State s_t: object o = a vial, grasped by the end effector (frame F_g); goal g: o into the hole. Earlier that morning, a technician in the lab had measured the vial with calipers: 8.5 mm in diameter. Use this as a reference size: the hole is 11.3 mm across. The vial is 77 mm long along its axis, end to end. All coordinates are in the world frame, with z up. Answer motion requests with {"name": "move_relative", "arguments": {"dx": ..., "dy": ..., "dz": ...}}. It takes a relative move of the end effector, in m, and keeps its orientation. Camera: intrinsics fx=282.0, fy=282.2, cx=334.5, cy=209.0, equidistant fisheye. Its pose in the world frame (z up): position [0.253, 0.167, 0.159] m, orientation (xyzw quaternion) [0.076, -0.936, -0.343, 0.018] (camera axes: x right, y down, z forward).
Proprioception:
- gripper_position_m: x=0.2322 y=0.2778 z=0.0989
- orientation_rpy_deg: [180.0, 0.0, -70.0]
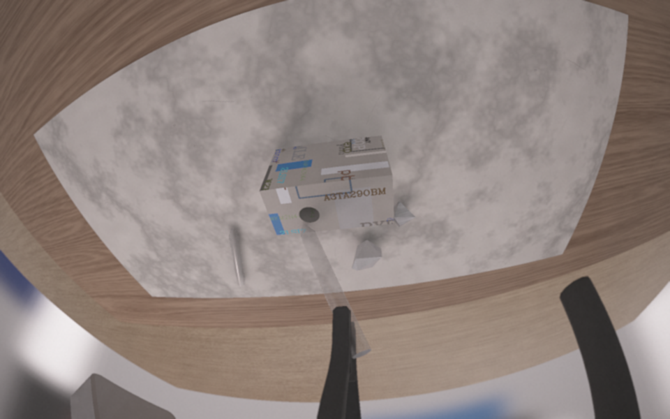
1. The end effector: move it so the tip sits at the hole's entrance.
{"name": "move_relative", "arguments": {"dx": -0.0022, "dy": -0.0079, "dz": -0.0006}}
